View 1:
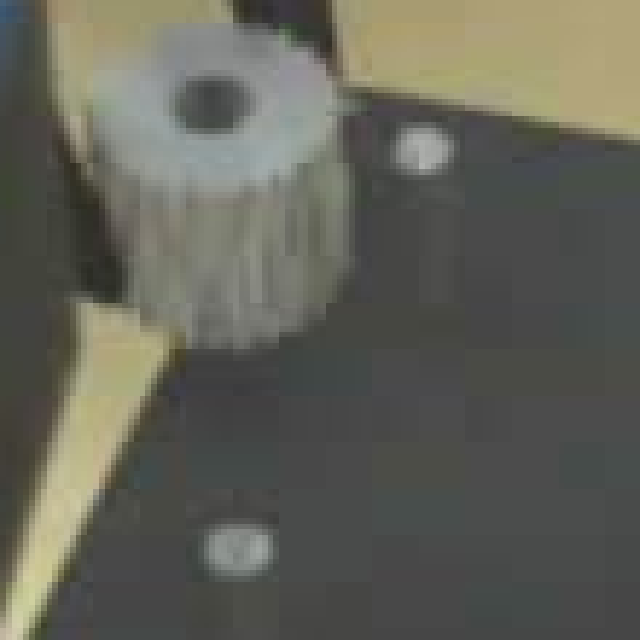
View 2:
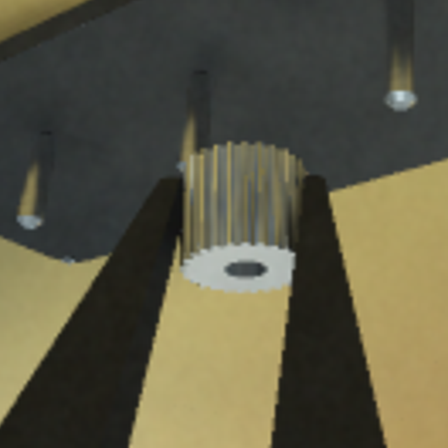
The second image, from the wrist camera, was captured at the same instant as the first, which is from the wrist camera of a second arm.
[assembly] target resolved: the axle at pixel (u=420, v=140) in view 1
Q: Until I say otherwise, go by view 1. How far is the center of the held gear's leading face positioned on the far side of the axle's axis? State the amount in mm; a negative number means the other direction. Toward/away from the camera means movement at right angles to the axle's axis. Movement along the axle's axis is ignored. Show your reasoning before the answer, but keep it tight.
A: View 1: leading end at (224, 260), axle at (420, 140)
View 2: leading end at (245, 173), axle at (400, 105)
Let g be the gap along the axis, d the offset away from view 1's camera, and s the offset to the right in view 1
s ≈ -21.0 mm
In view 1 it looks -9.8 mm out along the axis: 0.69 g + 0.73 d + 0.04 s = -9.8
In view 2 it looks 12.8 mm out along the axis: 0.83 g - 0.46 d + 0.33 s = 12.8
Solving: g = 11.1 mm, d = -22.8 mm
Answer: -22.8
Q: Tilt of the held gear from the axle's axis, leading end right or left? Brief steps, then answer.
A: Leading end at (224, 260)
20 mm back along its center line: (212, 108)
If it were straight, that would be at (198, 116)
The difference has a component of 14.0 px right
At about 11.03 px/mm, that's 14.0 / 11.03 = 1.3 mm
Its back end leans asin(1.3 / 20) = 4° that way, so its leading end points left
Answer: left
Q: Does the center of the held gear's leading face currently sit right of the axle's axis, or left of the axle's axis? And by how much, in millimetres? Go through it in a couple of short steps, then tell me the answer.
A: Leading end at (224, 260), axle at (420, 140)
Gap along the axis ≈ 11.1 mm
Pushed straight on, it lands at (238, 333)
Its miss has a component of 207.3 px left
Scale that way ≈ 9.89 px/mm
Offset = 207.3 / 9.89 = 21.0 mm
Answer: left, 21.0 mm
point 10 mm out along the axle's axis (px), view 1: (414, 73)
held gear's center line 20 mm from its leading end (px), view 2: (246, 267)
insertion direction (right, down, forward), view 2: [-0.02, -0.91, 0.43]
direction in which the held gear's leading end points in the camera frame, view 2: [-0.09, -0.90, 0.42]
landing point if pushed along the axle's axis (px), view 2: (249, 125)
